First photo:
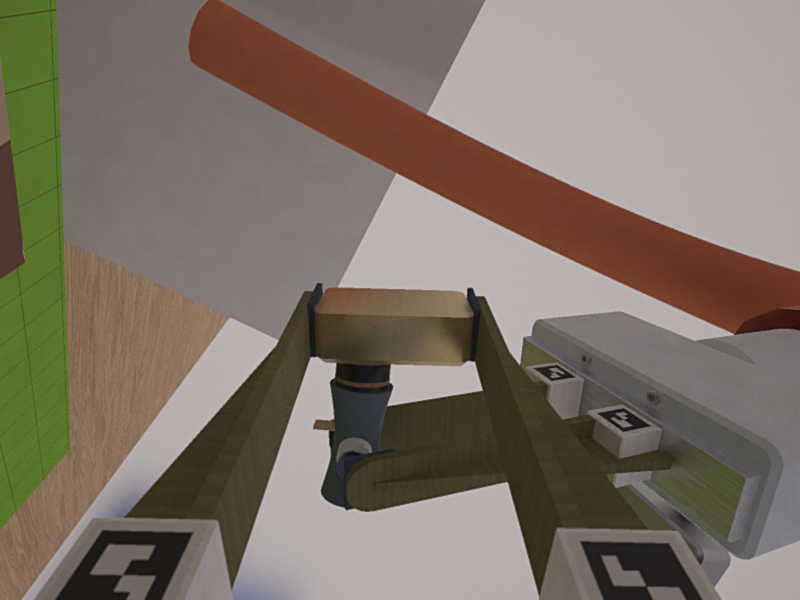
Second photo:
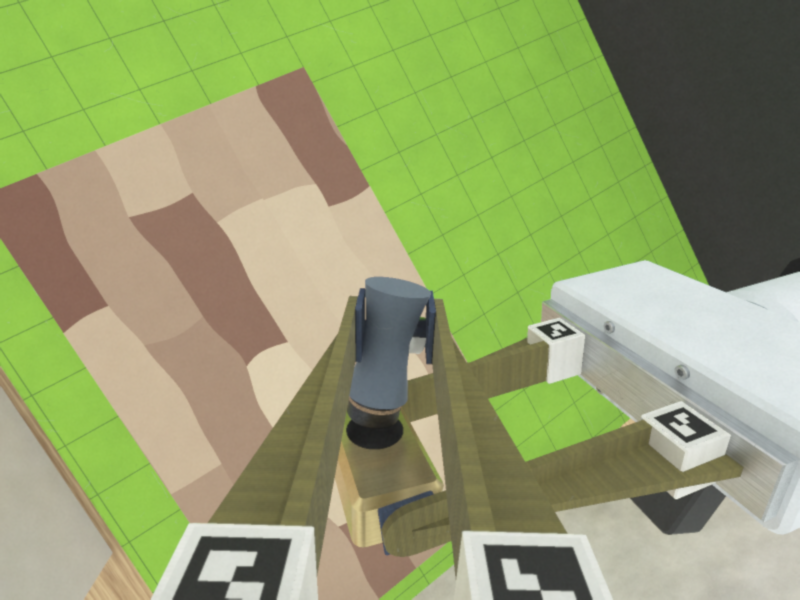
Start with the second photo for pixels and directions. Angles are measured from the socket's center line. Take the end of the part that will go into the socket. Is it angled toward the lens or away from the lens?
Toward the lens
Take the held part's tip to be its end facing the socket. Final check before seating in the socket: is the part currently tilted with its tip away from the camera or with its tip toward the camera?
It is tilted with its tip 6.9° toward the camera.
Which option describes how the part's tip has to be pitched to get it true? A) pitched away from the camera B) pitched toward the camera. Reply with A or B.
A
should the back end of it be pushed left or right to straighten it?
left
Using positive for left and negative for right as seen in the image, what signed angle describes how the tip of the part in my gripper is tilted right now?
9.5°
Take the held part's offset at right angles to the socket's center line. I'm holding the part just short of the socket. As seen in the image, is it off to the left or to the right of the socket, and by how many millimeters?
To the left, 0.9 mm
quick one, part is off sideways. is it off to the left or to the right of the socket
to the left
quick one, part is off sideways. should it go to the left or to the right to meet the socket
to the right
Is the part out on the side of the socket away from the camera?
Yes
